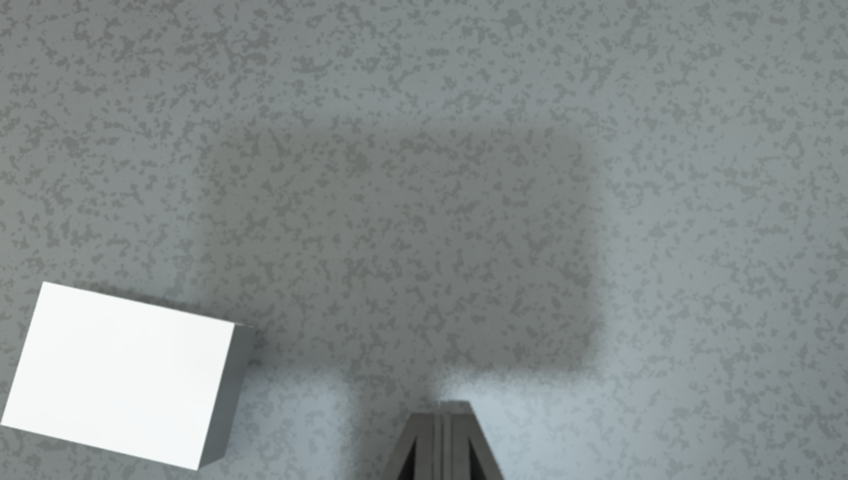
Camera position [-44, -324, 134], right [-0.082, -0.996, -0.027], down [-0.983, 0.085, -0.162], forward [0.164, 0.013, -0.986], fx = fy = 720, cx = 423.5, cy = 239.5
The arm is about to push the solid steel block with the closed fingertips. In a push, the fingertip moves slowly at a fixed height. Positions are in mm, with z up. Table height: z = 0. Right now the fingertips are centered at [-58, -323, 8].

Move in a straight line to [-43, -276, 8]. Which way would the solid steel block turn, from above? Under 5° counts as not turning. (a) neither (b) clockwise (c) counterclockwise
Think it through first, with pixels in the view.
The push goes from [442, 442] to [162, 379].
In the view, it goes mostly left.
The center of mass is at [137, 372].
The push's line passes through the center of mass.
Pushing left, through the center of mass, slides it with almost no turn.
Answer: a

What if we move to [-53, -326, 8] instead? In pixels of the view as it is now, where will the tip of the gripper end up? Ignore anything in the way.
[454, 408]
